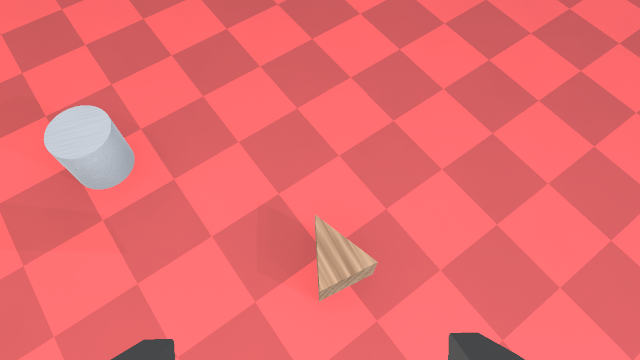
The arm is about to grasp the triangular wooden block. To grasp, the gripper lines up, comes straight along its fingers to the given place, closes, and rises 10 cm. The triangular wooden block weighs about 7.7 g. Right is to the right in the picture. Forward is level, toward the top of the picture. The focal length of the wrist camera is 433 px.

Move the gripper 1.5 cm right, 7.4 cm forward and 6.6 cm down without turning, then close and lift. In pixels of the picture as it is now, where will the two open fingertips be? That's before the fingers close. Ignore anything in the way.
[263, 218] and [421, 215]

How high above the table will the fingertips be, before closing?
2.6 cm

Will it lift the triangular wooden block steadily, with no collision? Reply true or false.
false
